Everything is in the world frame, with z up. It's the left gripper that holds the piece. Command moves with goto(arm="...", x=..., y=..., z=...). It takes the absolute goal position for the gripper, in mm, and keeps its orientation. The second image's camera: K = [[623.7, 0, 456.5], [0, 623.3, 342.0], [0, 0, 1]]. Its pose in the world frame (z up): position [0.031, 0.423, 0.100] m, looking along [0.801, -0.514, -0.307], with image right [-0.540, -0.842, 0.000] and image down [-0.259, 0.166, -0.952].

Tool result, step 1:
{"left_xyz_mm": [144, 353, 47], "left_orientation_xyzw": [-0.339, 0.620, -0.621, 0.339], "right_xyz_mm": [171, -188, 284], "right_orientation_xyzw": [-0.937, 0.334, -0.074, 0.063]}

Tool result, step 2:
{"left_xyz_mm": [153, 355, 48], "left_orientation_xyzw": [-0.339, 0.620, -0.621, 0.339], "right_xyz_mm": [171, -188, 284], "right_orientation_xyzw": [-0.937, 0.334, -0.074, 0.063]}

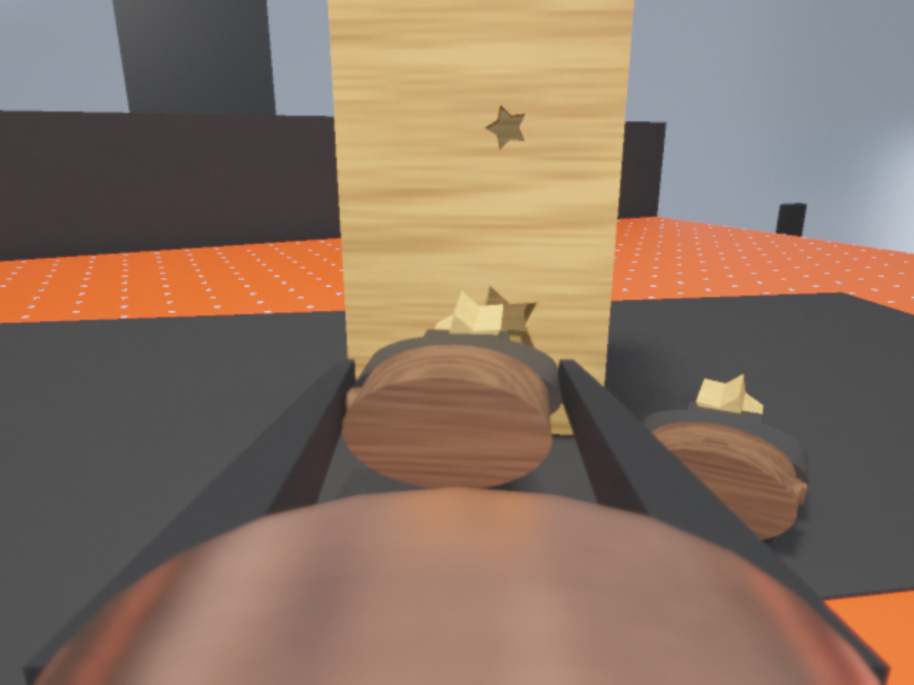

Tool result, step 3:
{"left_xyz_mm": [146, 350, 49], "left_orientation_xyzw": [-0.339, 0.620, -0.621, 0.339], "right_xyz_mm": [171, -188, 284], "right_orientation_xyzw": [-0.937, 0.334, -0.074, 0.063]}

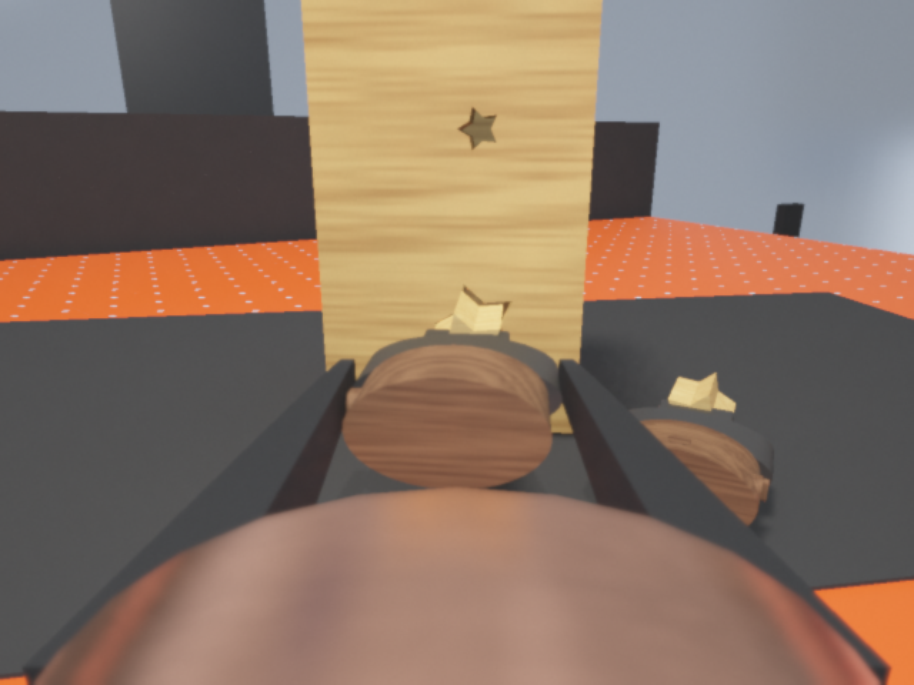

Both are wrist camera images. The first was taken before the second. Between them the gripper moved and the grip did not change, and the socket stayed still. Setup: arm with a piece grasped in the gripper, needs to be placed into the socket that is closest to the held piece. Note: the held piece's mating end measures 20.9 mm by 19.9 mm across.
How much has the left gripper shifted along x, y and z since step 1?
[2, -3, 2]
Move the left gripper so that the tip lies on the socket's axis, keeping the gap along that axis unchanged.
goto(arm="left", x=146, y=350, z=42)
